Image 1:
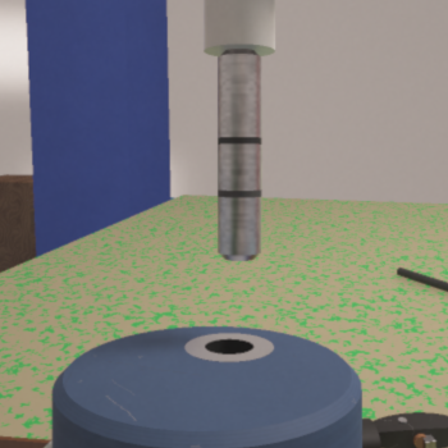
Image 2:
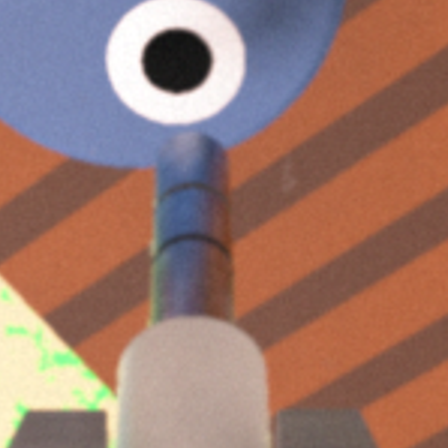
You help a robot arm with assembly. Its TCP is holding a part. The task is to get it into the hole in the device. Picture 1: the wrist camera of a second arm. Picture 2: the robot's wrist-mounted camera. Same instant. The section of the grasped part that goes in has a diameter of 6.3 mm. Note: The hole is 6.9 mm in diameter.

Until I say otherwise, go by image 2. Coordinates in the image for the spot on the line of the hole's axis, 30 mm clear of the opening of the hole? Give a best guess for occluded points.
(173, 243)
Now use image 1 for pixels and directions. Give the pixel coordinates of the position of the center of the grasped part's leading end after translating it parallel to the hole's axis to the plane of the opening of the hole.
(239, 339)
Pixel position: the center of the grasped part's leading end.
(239, 258)
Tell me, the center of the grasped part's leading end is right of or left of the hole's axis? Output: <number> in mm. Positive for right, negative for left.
+1.4
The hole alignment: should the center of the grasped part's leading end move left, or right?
Left
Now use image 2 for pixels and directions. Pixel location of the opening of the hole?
(176, 61)
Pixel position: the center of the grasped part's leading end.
(192, 159)
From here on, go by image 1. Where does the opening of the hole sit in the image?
(229, 346)
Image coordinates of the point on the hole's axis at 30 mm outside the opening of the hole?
(229, 130)
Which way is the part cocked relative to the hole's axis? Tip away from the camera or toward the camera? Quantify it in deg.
0 degrees
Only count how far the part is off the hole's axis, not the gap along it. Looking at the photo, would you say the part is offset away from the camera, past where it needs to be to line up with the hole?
Yes
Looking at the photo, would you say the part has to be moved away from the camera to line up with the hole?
No
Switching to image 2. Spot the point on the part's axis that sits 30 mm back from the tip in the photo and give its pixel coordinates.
(192, 376)
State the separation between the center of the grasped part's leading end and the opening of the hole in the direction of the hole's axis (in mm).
11.7 mm
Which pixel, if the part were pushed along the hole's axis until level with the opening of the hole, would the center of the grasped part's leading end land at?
(192, 95)
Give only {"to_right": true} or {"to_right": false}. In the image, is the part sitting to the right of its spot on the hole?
{"to_right": true}
